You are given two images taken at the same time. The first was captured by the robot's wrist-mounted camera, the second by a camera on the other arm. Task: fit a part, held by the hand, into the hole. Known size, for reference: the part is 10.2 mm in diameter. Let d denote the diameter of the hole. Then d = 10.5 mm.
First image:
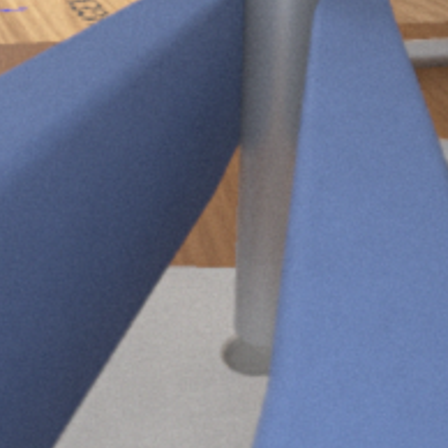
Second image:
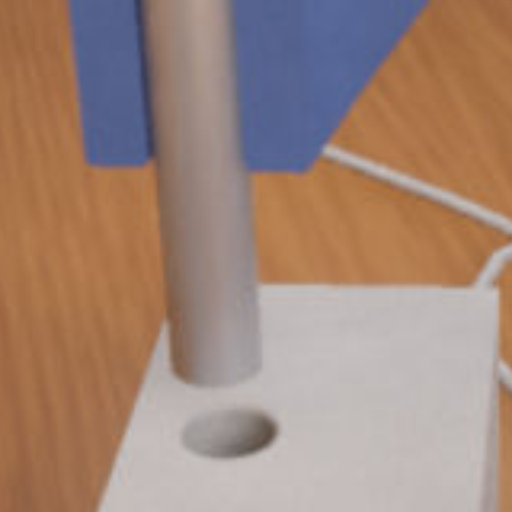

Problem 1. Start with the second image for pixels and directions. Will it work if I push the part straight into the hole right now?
Not yet. Shift the part 0.7 mm to the right and 3.7 mm toward the viewer. Then slide it straight in.
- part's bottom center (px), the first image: (272, 323)
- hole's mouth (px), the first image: (262, 350)
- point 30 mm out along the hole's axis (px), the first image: (270, 146)
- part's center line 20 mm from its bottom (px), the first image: (277, 184)
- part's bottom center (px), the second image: (217, 364)
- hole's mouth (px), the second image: (228, 430)
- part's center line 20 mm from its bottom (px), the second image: (205, 201)
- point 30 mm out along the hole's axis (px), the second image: (210, 186)
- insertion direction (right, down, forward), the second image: [0.11, 0.86, 0.49]
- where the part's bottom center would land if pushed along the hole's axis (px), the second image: (220, 413)
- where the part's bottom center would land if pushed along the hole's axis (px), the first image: (270, 366)
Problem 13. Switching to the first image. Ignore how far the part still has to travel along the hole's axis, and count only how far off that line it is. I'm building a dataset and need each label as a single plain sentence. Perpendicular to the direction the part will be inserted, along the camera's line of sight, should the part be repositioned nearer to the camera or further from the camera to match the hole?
It should be repositioned further from the camera.
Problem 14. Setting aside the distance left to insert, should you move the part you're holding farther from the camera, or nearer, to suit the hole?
Farther
